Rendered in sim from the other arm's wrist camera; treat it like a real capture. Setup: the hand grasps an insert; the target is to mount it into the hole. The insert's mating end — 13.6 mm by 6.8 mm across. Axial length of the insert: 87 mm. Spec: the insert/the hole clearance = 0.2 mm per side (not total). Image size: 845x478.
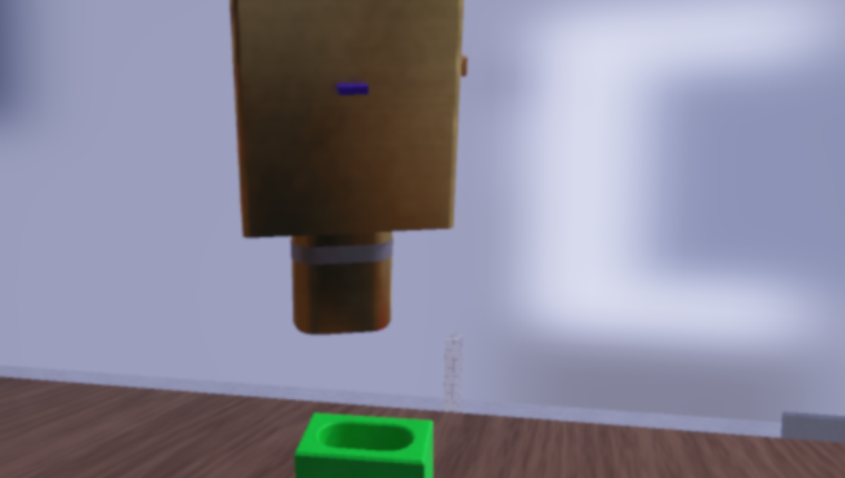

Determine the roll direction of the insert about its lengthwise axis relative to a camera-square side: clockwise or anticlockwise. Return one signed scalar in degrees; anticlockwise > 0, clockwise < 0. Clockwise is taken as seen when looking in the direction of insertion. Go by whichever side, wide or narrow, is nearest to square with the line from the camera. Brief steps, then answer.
Across its tip, its midline runs from (296, 326) to (388, 321)
Square to the camera, that would run from (296, 324) to (388, 323)
So it's rolled about 8° anticlockwise
So: 8
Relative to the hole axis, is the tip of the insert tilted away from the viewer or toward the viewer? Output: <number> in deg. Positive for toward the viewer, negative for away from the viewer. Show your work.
If it were straight, the insert would be seen about 67° from end-on
It's seen about 66° from end-on
Its tail end leans 67 - 66 = 1° toward the viewer, so its tip points away from the viewer
So: -1
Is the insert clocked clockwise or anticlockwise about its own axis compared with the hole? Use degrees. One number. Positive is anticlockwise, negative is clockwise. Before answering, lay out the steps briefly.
Across its tip, its midline runs from (296, 326) to (388, 321)
Matched to the hole, that would run from (297, 320) to (388, 327)
So it's rolled about 19° anticlockwise
So: 19
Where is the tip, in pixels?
(342, 324)
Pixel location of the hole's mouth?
(365, 435)
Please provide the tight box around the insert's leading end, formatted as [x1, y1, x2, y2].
[295, 313, 388, 335]
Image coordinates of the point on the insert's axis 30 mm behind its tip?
(341, 103)
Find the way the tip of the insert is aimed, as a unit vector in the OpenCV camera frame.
[0.01, 0.93, 0.37]
